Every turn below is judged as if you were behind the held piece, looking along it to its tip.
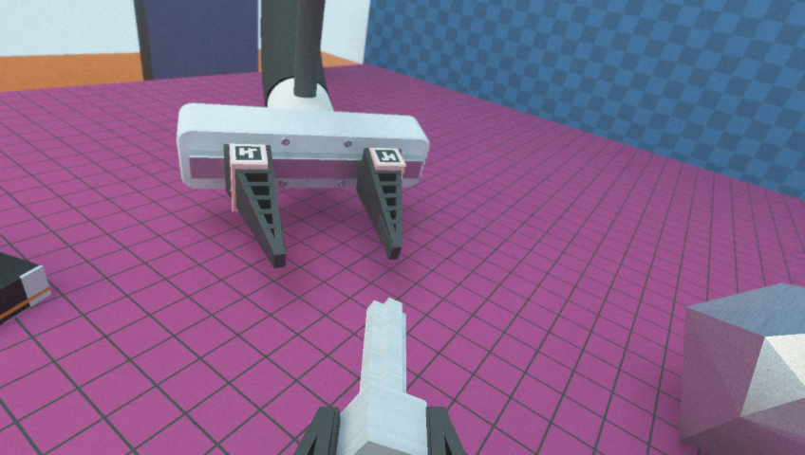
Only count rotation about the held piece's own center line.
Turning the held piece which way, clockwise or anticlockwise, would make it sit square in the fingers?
anticlockwise
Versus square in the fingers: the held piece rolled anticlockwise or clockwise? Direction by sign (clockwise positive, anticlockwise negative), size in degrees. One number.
31.4
